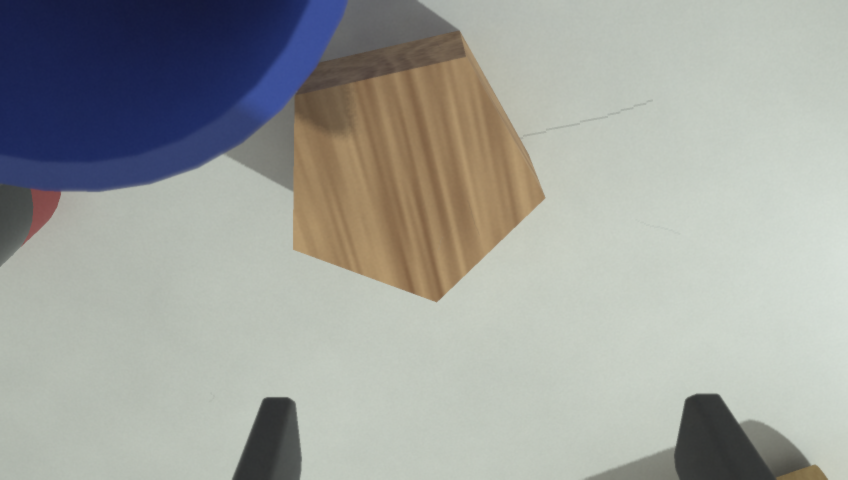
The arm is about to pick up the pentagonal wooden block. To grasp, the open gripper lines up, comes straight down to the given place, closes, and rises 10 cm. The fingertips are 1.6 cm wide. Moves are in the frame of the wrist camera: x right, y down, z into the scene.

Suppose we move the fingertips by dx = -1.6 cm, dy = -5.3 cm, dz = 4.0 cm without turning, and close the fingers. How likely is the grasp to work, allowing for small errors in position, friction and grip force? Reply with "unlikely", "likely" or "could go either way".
could go either way

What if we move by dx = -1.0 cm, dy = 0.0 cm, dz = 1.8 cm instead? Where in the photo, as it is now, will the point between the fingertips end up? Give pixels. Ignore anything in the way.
[427, 403]

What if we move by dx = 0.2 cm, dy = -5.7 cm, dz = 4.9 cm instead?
[480, 122]

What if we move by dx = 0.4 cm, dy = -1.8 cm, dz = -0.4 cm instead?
[517, 320]
